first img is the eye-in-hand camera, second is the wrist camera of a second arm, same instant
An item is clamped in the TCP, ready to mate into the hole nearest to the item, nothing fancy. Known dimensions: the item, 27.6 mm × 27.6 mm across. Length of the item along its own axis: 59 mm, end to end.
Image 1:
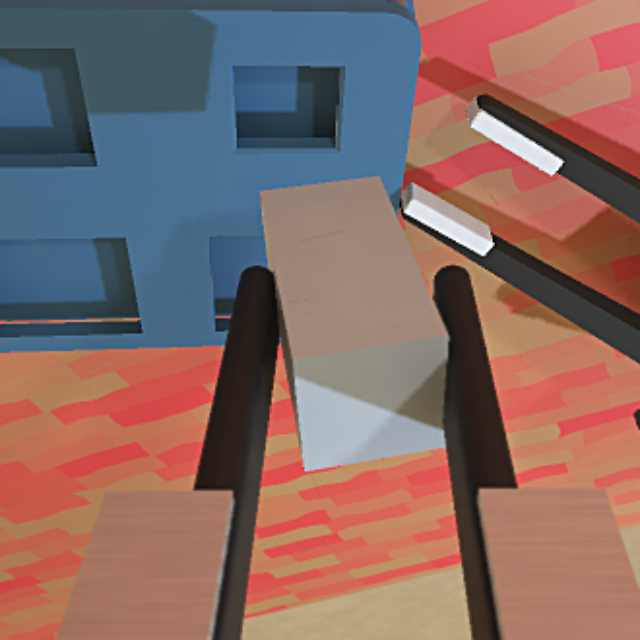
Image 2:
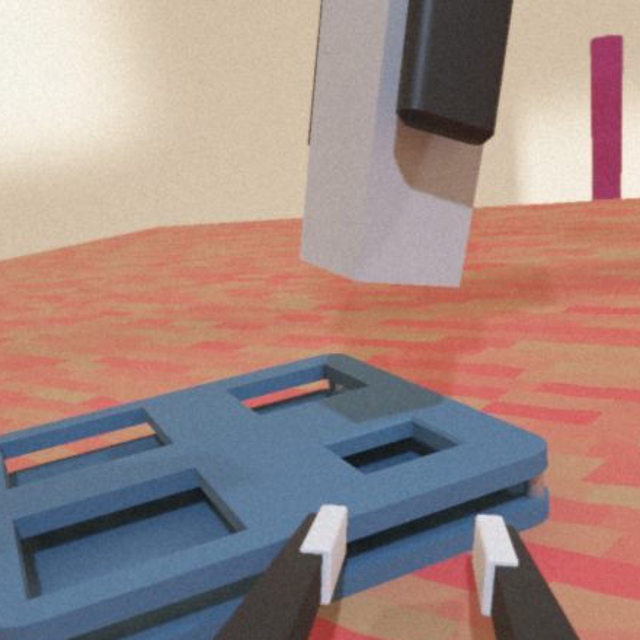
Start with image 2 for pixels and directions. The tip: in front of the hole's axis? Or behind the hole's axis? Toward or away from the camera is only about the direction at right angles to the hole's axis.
in front
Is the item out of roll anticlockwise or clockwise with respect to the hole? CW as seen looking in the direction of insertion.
anticlockwise
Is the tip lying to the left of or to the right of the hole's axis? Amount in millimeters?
right, 2.3 mm
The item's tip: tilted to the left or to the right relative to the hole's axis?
left
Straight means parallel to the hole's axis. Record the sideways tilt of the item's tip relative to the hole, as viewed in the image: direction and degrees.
Left, 15°
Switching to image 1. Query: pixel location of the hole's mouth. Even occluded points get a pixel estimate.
(287, 111)
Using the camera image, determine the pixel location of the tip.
(323, 234)
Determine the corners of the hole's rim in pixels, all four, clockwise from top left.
(232, 68), (341, 68), (336, 150), (236, 151)
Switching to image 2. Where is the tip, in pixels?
(378, 273)
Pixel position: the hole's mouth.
(390, 442)
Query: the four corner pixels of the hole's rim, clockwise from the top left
(323, 443), (411, 417), (462, 442), (366, 472)
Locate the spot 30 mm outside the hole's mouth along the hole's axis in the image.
(375, 331)
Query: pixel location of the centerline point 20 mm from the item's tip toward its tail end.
(390, 180)
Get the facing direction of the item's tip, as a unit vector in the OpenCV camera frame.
[-0.13, 0.90, 0.41]
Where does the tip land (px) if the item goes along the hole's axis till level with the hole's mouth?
(400, 450)
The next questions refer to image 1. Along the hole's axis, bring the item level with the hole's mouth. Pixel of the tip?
(313, 113)
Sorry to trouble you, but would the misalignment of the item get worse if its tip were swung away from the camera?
Yes
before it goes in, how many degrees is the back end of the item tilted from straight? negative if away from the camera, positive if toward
+14°
